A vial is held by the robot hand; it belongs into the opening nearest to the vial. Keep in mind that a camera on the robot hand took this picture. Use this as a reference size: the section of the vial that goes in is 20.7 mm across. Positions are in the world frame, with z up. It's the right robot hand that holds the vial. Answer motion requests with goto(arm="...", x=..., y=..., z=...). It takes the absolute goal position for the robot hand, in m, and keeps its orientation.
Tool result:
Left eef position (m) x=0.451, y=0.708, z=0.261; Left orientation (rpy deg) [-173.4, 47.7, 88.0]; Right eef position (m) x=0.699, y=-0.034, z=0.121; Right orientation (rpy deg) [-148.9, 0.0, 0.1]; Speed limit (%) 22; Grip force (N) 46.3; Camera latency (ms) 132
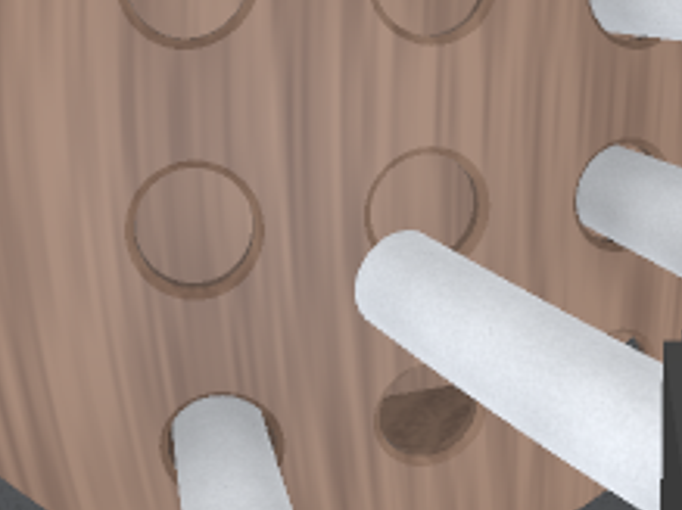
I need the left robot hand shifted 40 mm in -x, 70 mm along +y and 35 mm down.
goto(arm="left", x=0.411, y=0.778, z=0.226)
